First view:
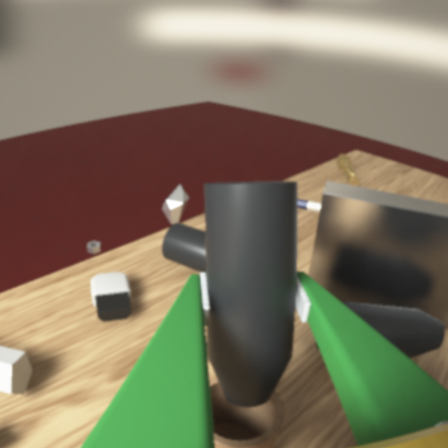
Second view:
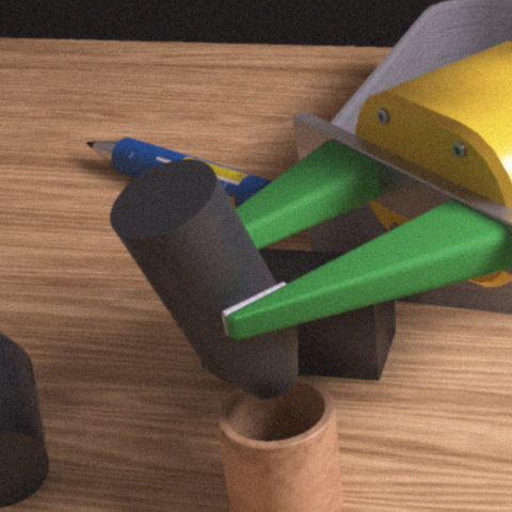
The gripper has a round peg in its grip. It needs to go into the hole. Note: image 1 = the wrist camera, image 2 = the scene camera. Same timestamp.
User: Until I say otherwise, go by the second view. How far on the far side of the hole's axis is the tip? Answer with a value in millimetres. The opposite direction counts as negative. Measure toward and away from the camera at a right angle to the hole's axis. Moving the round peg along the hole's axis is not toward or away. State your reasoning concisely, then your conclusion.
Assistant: The second view: tip at (272, 377), hole at (275, 409)
The first view: tip at (248, 394), hole at (238, 407)
Let g be the gap along the axis, d the offset away from the second view's camera, and s the offset to the right in the second view
s ≈ 0.1 mm
In the second view it looks 9.2 mm out along the axis: 0.8 g + 0.6 d = 9.2
In the first view it looks 2.4 mm across the axis (right is positive): 0.97 d - 0.25 s = 2.4
Solving: g = 9.6 mm, d = 2.5 mm
=> 2.5
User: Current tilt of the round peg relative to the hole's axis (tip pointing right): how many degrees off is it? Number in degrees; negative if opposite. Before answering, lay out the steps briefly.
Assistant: Tip at (272, 377)
50 mm back along its center line: (199, 257)
If it were straight, that would be at (254, 222)
The difference has a component of 57.9 px left
At about 3.92 px/mm, that's 57.9 / 3.92 = 14.8 mm
Its back end leans asin(14.8 / 50) = 17° that way, so its tip points right
=> 17
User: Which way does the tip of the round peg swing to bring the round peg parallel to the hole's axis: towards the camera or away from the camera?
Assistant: towards
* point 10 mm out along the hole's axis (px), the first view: (241, 391)
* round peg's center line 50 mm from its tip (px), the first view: (251, 253)
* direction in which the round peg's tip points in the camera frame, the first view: [0.03, 1.00, 0.06]
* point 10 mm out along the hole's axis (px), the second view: (272, 381)
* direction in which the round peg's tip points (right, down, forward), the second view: [0.28, 0.70, 0.66]
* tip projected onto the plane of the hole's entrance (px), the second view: (275, 404)
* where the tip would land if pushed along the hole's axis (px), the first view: (244, 410)
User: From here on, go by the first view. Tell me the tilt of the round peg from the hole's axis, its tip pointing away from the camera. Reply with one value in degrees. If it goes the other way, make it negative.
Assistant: -20
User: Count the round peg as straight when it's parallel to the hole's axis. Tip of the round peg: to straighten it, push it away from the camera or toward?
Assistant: Away
